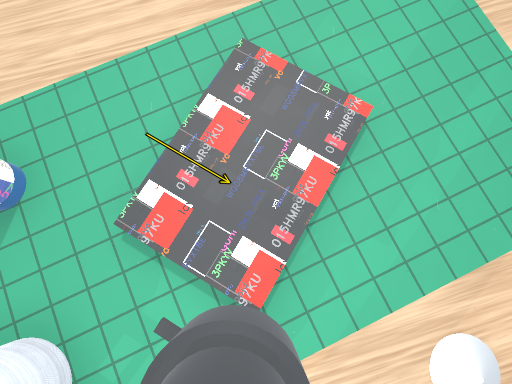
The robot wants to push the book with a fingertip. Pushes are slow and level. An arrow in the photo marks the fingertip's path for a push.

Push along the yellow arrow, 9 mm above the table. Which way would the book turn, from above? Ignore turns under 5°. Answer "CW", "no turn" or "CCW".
CCW
